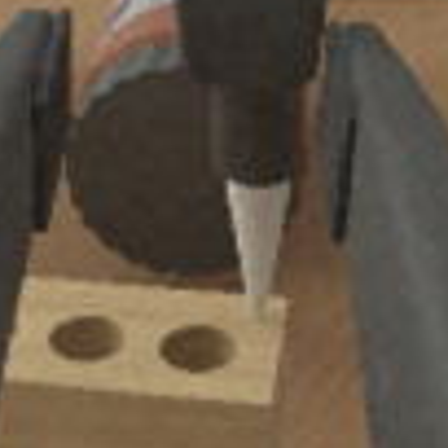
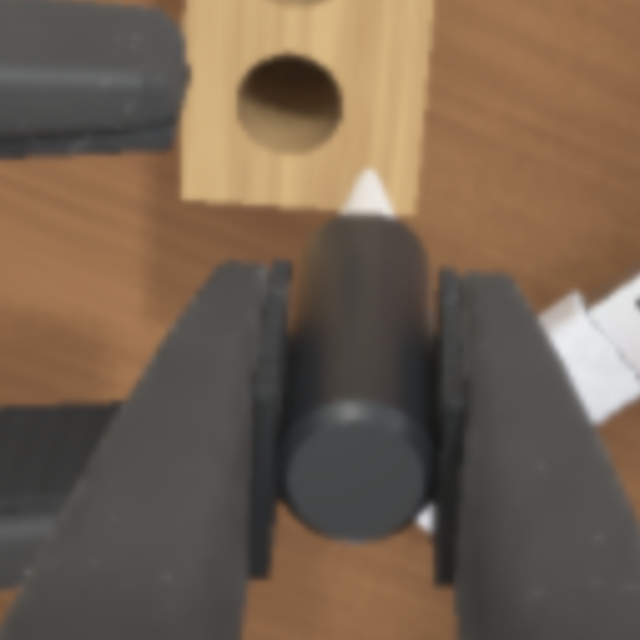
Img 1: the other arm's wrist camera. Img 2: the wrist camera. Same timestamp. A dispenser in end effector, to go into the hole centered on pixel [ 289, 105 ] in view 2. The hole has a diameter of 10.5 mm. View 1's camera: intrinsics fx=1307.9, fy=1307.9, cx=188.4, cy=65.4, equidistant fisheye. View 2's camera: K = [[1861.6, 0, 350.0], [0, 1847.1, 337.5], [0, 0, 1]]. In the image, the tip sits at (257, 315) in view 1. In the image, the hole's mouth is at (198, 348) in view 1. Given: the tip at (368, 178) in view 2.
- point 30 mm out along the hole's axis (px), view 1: (196, 149)
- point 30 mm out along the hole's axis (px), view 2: (270, 220)
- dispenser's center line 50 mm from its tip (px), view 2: (359, 408)
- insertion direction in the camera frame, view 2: [0.02, -0.43, 0.90]
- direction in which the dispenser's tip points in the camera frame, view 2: [0.02, -0.42, 0.91]
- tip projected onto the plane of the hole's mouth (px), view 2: (368, 178)
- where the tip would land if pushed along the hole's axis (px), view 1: (257, 316)
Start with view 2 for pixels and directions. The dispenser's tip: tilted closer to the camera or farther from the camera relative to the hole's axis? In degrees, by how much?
farther, 1°
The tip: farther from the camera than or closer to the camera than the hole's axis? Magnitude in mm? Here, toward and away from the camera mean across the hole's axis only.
farther, 6.8 mm
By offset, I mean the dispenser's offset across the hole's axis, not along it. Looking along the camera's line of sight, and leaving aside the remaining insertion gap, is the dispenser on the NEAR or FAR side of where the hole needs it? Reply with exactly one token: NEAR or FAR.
FAR
